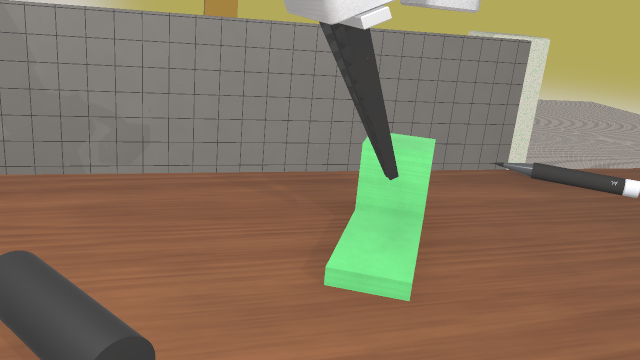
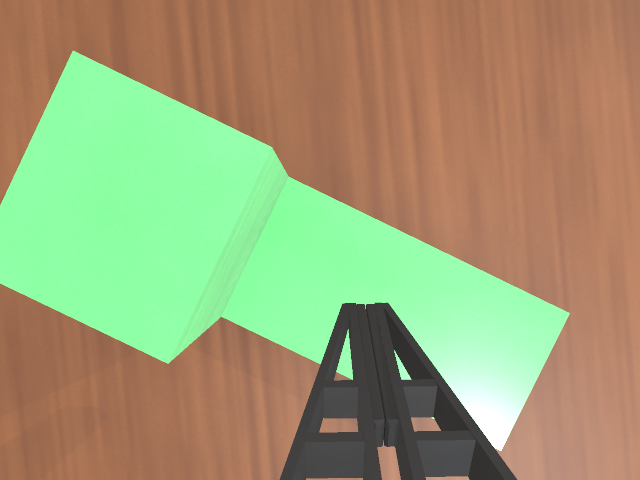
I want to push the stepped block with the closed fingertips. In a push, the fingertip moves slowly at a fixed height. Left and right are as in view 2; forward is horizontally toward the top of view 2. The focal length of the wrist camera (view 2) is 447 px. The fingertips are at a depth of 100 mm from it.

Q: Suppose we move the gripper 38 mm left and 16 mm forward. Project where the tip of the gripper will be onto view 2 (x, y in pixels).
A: (196, 241)

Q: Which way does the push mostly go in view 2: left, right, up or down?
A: left

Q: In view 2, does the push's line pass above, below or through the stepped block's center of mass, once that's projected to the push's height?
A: Through it

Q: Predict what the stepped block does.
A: It slides along with almost no turn.

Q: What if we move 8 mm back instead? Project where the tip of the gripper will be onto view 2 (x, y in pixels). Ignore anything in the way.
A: (364, 349)

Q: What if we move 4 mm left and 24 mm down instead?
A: (341, 297)

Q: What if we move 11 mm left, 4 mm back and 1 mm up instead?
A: (317, 334)

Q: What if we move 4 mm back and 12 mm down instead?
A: (359, 319)

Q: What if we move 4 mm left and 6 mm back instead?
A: (348, 342)
